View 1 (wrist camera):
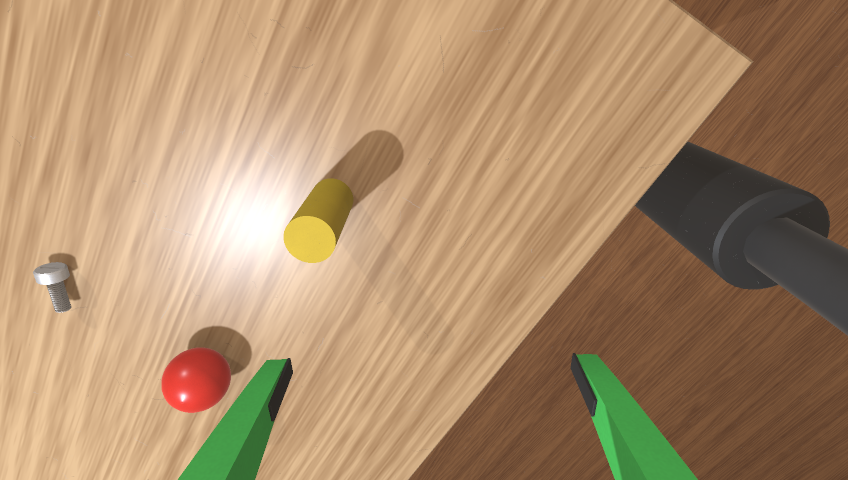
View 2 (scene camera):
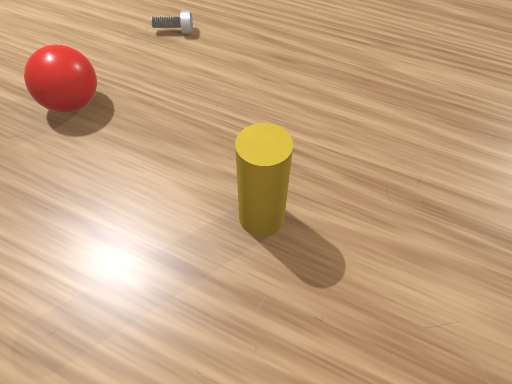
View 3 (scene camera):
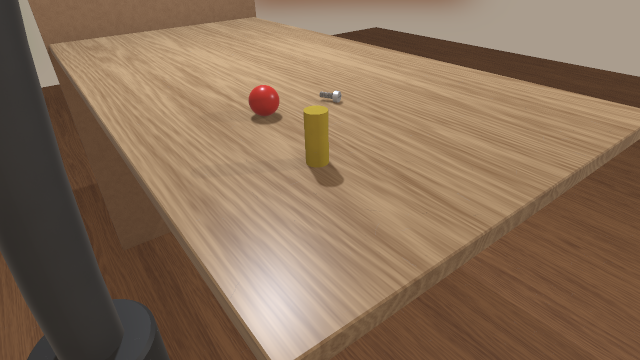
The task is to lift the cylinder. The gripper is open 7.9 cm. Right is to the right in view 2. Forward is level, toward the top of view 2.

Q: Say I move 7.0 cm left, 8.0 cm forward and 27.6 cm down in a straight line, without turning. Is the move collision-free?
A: No.
